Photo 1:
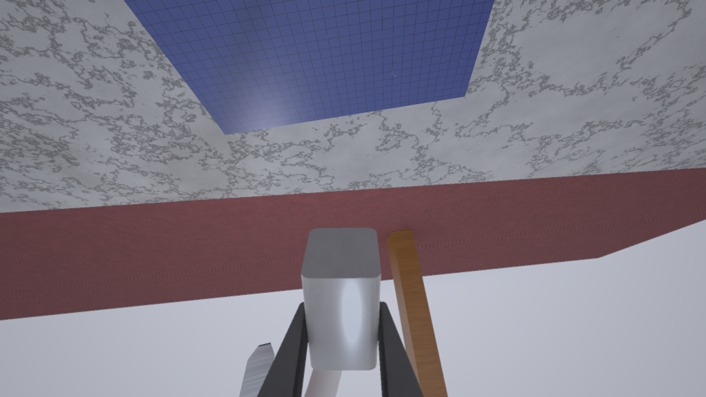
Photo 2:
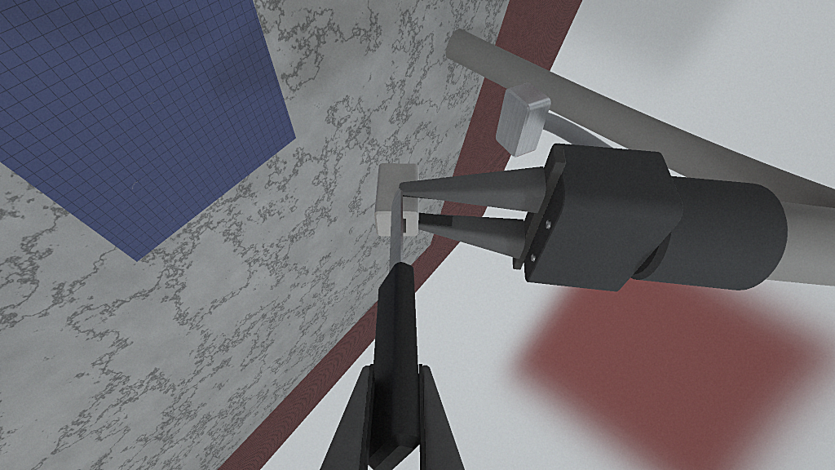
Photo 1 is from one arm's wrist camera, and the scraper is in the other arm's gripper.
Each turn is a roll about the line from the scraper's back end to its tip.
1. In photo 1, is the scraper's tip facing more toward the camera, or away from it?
toward
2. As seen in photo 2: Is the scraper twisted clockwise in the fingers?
yes
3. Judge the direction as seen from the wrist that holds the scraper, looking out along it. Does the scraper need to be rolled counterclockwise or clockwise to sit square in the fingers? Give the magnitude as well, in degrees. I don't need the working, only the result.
28.8° counterclockwise
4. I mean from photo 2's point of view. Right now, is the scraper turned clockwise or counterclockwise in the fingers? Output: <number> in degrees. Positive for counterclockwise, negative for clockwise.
-28.8
